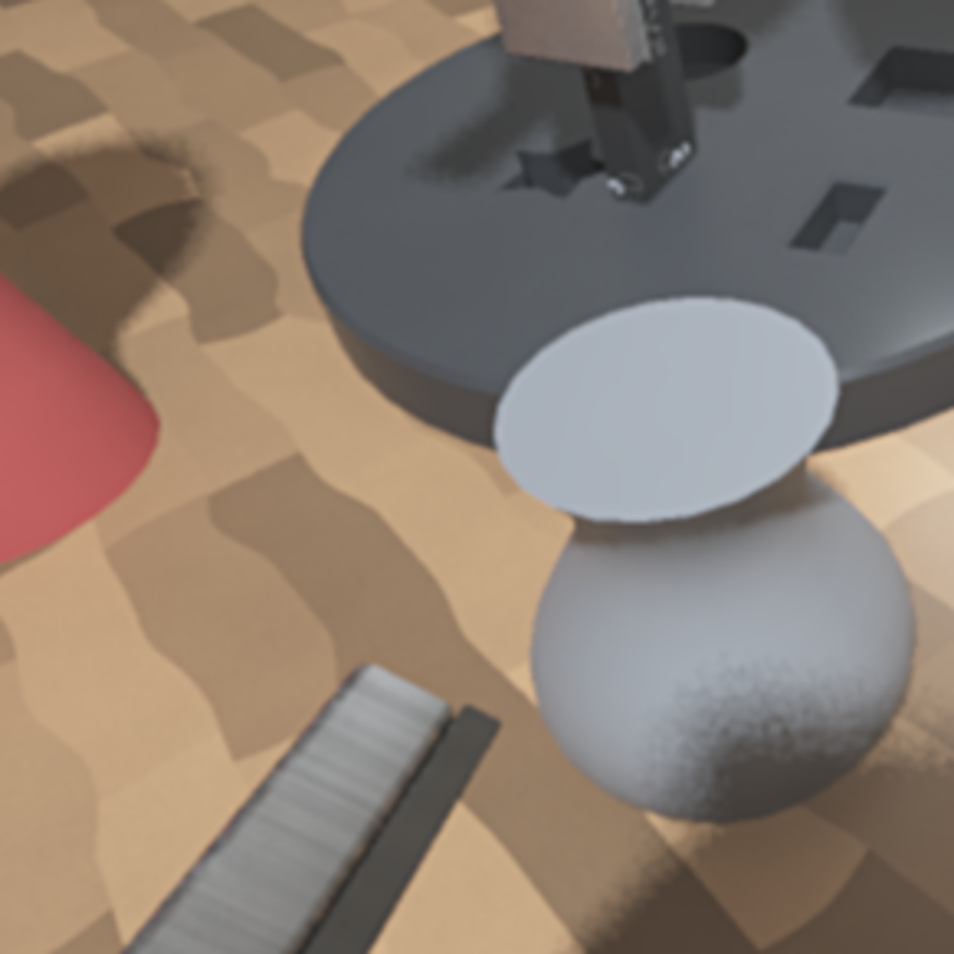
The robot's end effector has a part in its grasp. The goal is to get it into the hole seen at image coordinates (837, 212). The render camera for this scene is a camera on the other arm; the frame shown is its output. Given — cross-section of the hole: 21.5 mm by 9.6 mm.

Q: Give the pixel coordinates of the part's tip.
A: (655,170)
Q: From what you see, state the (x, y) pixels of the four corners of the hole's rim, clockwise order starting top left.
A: (834,175), (886,183), (839,251), (784,242)
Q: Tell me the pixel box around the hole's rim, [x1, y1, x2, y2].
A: [784, 175, 886, 251]
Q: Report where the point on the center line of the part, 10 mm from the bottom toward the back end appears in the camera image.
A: (644,117)
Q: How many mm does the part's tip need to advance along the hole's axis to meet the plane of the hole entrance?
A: 2 mm
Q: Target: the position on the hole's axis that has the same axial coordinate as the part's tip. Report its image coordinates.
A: (836,201)
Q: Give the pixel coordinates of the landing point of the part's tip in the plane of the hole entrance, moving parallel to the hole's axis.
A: (657,180)
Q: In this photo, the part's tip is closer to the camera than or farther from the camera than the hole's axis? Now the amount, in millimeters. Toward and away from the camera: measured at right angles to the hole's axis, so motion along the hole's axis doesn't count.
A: 18 mm farther
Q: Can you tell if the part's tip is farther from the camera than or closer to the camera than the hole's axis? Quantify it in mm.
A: 18 mm farther
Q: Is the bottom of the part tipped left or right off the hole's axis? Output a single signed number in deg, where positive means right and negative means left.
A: 0
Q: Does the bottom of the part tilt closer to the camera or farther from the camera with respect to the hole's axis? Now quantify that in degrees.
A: 0 deg
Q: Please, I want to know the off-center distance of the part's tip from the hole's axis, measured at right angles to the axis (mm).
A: 34
